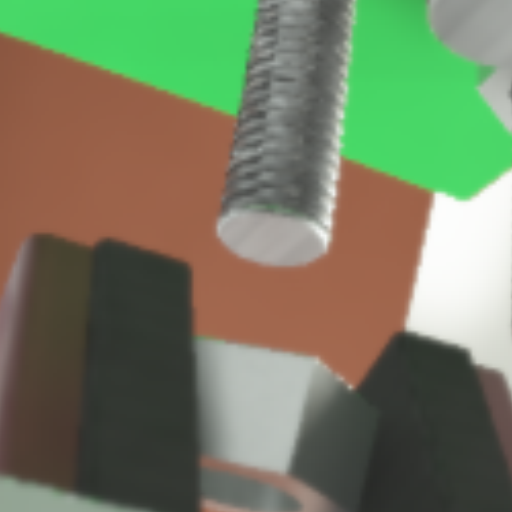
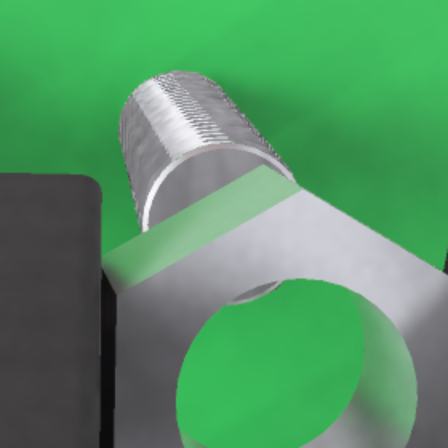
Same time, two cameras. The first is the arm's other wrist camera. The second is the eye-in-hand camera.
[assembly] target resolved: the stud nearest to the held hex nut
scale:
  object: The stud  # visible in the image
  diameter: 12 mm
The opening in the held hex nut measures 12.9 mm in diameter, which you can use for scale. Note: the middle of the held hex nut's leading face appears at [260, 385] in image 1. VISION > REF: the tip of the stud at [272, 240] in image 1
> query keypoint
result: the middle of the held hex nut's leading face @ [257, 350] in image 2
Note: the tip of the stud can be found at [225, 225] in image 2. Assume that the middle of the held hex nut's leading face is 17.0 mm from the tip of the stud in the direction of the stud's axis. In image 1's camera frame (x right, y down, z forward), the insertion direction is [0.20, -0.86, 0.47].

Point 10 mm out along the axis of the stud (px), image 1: [257, 330]
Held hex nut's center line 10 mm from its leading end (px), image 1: [233, 489]
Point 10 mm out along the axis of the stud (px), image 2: [242, 259]
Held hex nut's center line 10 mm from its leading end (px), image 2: [296, 398]
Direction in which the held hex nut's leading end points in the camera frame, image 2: [-0.09, -0.07, 0.99]
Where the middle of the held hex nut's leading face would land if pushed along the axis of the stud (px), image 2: [227, 280]
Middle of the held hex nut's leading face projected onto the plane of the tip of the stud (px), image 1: [286, 225]
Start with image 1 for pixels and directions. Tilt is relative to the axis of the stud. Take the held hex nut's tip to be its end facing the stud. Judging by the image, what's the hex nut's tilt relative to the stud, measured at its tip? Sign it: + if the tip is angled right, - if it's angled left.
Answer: 5.0°
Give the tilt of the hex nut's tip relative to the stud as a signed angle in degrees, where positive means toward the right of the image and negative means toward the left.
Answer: +5.0°
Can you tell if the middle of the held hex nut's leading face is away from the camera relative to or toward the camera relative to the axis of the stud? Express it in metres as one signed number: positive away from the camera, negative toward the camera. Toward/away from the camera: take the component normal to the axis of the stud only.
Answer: -0.0037
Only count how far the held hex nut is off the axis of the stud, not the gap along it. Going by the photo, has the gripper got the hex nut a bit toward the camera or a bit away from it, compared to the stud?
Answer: A bit toward the camera, 3.7 mm.
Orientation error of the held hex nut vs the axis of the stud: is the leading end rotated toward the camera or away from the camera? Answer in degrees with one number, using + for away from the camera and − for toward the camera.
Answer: -0.5
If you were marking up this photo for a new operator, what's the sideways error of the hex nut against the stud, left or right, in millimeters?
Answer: Right, 1.2 mm
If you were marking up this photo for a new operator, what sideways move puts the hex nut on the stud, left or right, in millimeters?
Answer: Left, 1.2 mm
